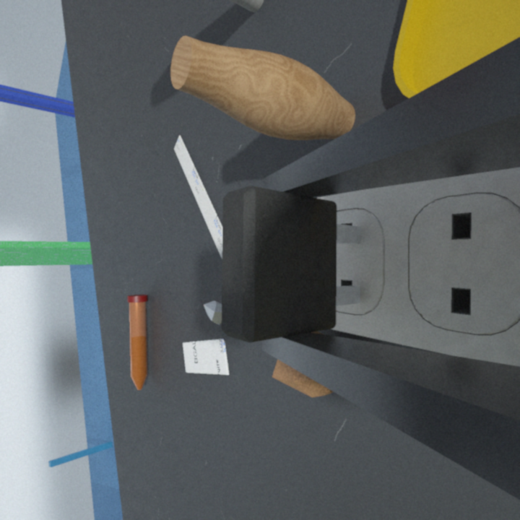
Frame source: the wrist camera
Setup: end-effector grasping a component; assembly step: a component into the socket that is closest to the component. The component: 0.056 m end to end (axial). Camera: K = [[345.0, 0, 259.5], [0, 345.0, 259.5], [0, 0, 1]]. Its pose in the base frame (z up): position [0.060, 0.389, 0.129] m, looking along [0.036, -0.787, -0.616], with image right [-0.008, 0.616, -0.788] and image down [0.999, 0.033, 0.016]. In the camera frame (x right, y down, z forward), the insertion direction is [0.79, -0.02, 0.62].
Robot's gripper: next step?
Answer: Move the component 1.4 mm up in the image and 5.1 mm farther from the camera. Then push it straight in.

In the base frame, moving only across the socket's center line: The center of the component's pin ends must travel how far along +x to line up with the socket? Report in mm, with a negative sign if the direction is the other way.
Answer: -1.1

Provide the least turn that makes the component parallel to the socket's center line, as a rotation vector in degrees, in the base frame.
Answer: [1, 2, 0]

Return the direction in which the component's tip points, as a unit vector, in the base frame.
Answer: [0.03, -0.01, -1.00]

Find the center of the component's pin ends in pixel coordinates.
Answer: (356,265)

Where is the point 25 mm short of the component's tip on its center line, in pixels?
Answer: (311,264)

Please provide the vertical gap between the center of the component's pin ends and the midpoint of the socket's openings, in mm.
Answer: 0.6

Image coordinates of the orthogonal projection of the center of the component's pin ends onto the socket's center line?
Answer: (345,261)

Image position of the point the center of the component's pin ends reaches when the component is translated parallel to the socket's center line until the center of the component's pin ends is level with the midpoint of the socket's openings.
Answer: (357,264)
